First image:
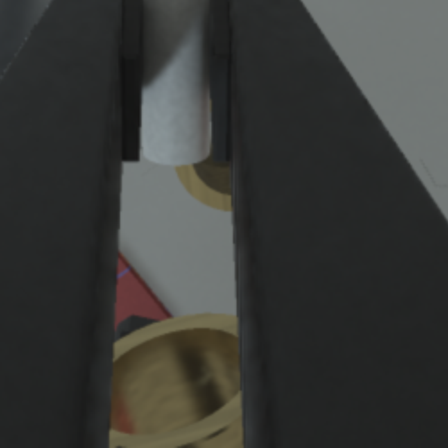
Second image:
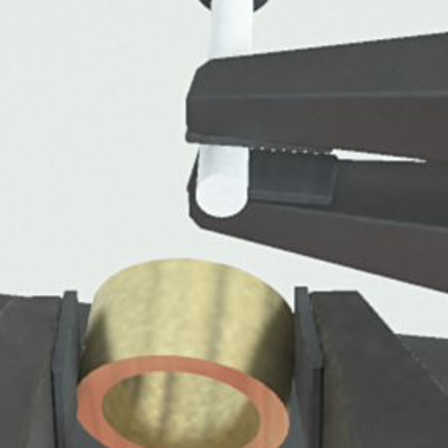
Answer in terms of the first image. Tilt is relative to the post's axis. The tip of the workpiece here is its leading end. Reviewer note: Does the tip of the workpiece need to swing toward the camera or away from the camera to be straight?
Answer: The tip needs to swing 5° away from the camera.
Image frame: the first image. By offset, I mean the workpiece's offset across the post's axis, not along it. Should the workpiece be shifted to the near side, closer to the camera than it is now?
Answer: Yes
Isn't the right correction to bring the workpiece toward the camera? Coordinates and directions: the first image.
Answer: Yes
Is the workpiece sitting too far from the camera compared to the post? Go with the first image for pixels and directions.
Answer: Yes
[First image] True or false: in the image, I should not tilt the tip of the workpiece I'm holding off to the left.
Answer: True
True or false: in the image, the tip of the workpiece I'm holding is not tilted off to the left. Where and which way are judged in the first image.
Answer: False
